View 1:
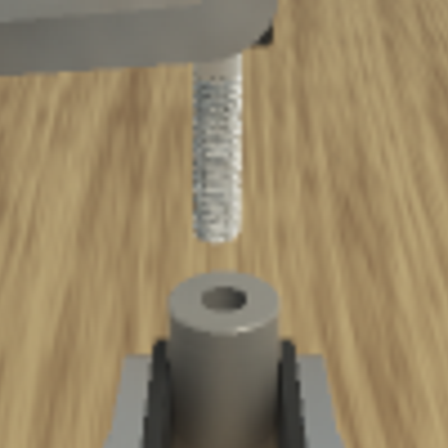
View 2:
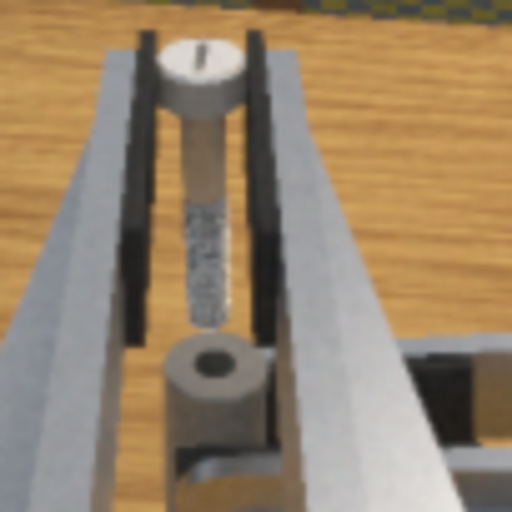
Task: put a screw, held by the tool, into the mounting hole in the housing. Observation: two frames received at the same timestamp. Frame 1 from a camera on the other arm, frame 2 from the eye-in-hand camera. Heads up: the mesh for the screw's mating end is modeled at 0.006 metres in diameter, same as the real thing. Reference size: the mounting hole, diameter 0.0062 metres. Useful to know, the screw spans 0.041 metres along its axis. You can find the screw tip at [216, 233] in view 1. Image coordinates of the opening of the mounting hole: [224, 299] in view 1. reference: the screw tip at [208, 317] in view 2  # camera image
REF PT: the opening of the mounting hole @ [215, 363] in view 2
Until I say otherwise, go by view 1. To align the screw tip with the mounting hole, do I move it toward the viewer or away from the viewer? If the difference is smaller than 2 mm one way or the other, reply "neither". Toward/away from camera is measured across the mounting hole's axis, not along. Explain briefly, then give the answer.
View 1: leading end at [216, 233], mounting hole at [224, 299]
View 2: leading end at [208, 317], mounting hole at [215, 363]
Let g be the gap along the axis, d the offset away from view 1's camera, and s the offset to the right in view 1
s ≈ -1.0 mm
In view 1 it looks 8.4 mm out along the axis: 0.85 g + 0.53 d = 8.4
In view 2 it looks -1.0 mm across the axis (right is positive): -1.0 d + 0.07 s = -1.0
Solving: g = 9.3 mm, d = 0.9 mm
Answer: neither
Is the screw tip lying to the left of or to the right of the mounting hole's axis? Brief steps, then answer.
Leading end at [216, 233], mounting hole at [224, 299]
Gap along the axis ≈ 9.4 mm
Pushed straight in, it lands at [216, 295]
Its miss has a component of 7.6 px to the left
Scale that way ≈ 7.51 px/mm
Offset = 7.6 / 7.51 = 1.0 mm
Answer: Left
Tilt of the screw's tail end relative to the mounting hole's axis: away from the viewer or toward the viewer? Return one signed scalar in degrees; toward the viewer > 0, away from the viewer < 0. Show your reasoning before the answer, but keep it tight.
If it were straight, the screw would be seen about 61° from end-on
It's seen about 63° from end-on
Its tail end leans 63 - 61 = 2° away from the viewer, so its leading end points toward the viewer
Answer: -2
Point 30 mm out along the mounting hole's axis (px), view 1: [224, 82]
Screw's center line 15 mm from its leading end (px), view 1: [216, 122]
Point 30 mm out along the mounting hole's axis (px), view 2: [217, 192]
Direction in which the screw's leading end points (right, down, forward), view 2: [0.03, 0.85, 0.52]
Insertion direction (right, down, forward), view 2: [0.00, 0.85, 0.53]
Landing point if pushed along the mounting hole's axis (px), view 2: [208, 368]
